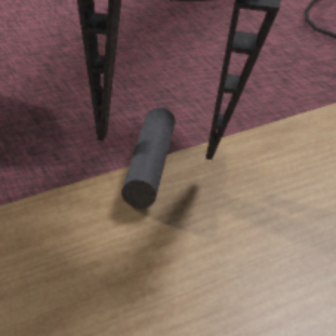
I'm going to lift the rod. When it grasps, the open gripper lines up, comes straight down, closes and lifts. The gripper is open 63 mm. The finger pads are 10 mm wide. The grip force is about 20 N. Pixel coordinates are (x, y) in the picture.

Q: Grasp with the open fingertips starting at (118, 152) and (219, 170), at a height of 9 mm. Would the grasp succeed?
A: Yes
